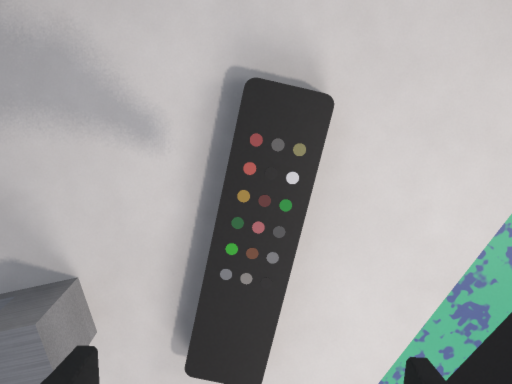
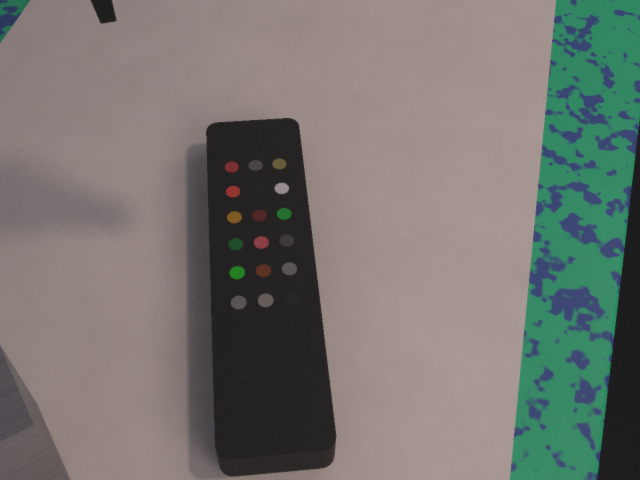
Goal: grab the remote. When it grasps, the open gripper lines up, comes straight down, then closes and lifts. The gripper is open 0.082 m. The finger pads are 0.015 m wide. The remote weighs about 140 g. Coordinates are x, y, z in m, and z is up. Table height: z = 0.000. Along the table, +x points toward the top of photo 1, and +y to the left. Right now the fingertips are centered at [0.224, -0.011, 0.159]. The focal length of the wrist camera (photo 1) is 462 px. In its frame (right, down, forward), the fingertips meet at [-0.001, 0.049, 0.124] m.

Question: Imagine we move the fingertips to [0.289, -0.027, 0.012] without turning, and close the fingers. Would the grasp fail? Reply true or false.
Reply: false

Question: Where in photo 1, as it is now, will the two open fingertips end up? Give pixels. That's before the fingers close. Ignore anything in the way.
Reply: [210, 97] and [361, 102]
